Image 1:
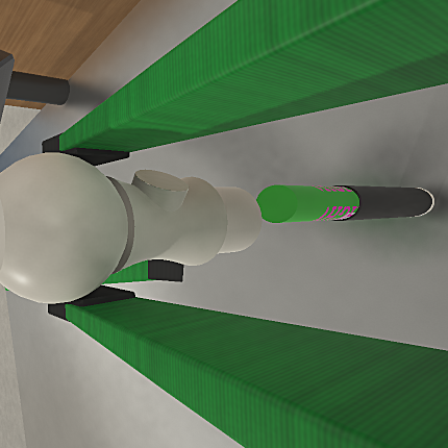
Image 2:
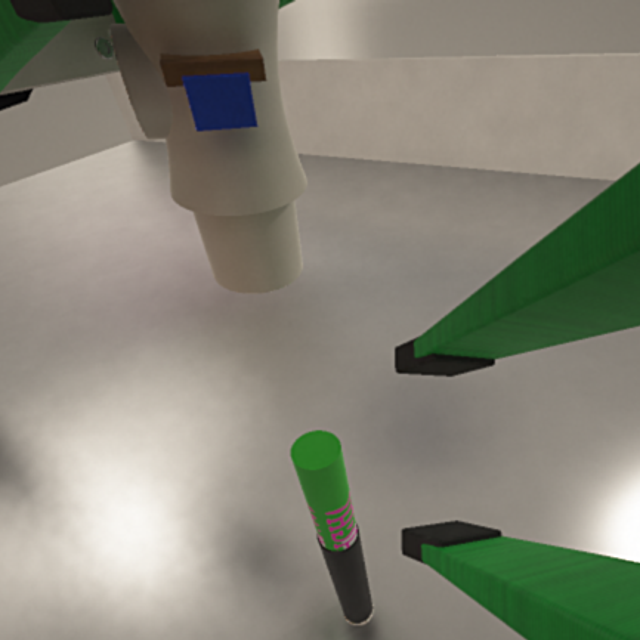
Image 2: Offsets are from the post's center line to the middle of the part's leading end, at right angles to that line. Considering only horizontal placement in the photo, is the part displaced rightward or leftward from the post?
It's displaced leftward.

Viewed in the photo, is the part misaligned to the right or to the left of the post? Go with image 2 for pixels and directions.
Left

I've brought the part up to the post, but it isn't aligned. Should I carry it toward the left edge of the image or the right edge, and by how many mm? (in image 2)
The right edge, 2.1 mm

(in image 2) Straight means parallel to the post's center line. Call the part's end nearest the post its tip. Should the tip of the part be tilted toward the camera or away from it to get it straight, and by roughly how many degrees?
Toward the camera, 5°

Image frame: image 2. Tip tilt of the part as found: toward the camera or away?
As found, the tip is tilted 5° away from the camera.

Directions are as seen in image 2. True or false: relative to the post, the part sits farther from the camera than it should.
True

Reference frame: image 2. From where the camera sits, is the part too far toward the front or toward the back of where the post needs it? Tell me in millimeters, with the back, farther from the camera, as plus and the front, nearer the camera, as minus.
+15.4 mm

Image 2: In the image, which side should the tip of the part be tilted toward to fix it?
Right

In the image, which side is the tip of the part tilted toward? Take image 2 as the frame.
Left
